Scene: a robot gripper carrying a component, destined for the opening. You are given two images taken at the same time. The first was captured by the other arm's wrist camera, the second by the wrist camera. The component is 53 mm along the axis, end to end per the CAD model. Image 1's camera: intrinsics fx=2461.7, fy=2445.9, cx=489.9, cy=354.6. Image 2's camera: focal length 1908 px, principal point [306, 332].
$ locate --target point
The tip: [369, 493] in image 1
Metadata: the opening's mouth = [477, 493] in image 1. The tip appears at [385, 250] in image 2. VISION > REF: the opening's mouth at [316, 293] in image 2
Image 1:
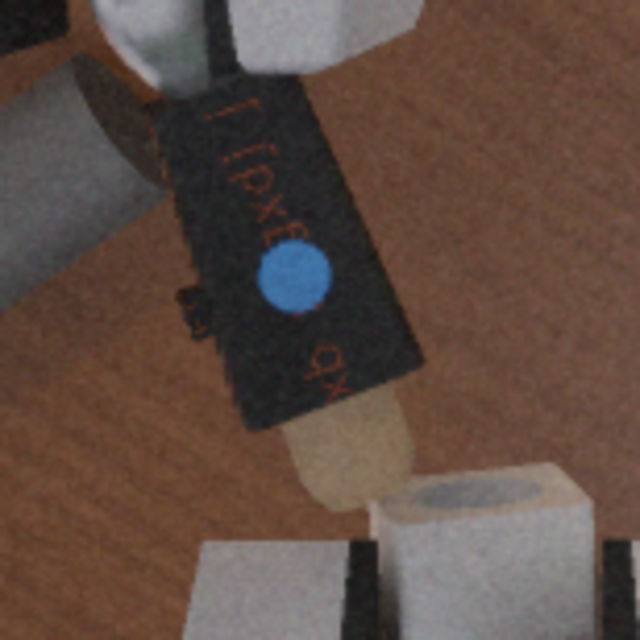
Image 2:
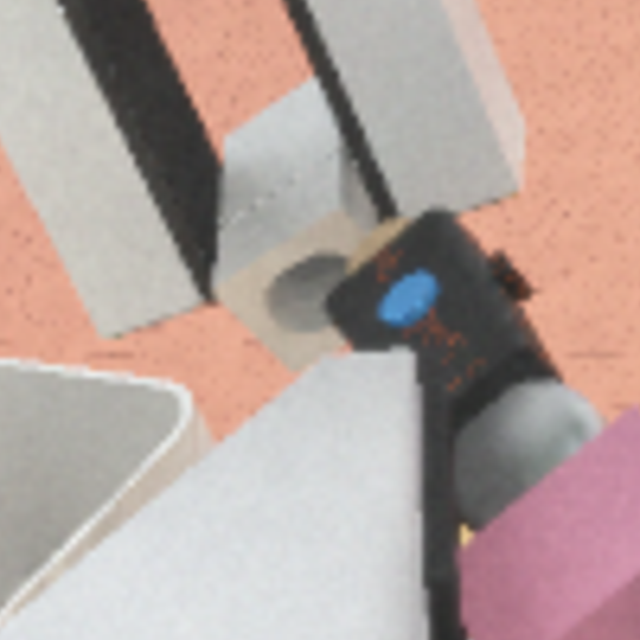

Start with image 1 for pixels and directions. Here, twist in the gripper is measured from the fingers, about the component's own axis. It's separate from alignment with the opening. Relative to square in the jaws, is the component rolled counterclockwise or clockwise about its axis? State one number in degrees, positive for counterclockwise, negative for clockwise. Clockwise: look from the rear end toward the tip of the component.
33
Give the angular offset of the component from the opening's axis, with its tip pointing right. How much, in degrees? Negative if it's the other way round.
16
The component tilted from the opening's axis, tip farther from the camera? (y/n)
yes
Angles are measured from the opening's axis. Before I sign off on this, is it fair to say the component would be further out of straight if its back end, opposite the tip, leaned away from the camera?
No
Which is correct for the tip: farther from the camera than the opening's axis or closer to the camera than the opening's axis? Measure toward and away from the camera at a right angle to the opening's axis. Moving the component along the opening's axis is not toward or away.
closer
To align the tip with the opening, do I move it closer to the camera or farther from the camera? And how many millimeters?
2 mm farther
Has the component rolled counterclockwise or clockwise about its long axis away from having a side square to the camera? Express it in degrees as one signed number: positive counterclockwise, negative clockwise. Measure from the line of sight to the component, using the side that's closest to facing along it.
5
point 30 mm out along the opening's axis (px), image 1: [451, 30]
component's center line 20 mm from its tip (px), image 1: [261, 204]
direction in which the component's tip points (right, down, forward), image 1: [0.32, 0.91, 0.26]
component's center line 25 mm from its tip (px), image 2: [485, 398]
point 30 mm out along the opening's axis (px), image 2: [319, 549]
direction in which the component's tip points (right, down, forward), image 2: [-0.23, -0.43, 0.87]
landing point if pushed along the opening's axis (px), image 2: [385, 243]
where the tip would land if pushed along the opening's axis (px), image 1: [370, 507]
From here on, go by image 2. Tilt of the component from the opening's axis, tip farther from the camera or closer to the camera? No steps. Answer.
farther
